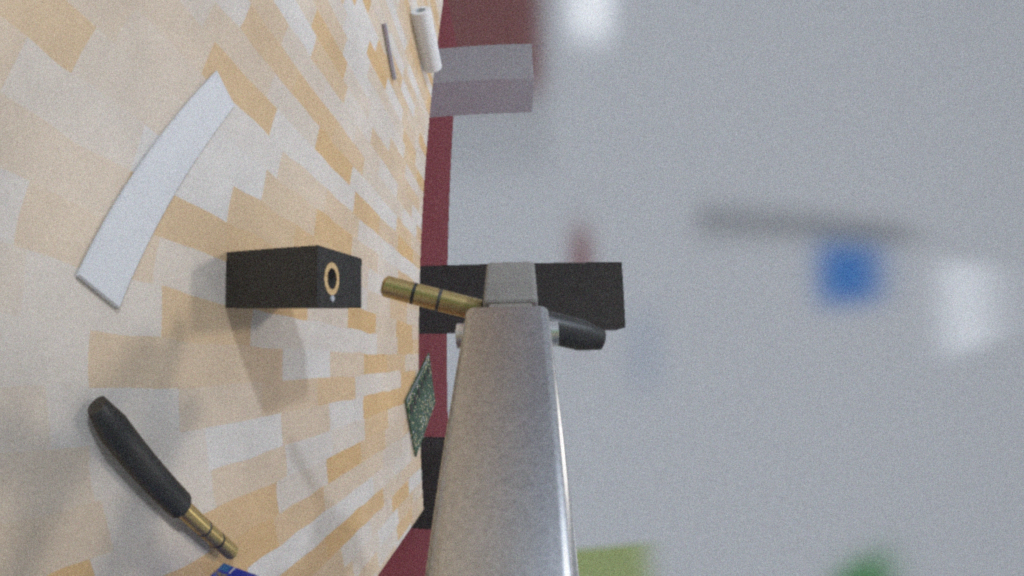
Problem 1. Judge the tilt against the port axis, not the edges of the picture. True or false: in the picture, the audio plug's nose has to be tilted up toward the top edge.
False
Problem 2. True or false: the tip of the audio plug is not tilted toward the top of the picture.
False
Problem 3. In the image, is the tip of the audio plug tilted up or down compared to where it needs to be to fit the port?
up
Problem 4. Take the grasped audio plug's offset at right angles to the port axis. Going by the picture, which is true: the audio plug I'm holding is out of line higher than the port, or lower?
lower
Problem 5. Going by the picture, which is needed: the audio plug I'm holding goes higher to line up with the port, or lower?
higher
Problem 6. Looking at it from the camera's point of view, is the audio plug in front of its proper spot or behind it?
front
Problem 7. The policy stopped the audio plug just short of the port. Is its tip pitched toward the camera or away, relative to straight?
Its tip is pitched toward the camera.
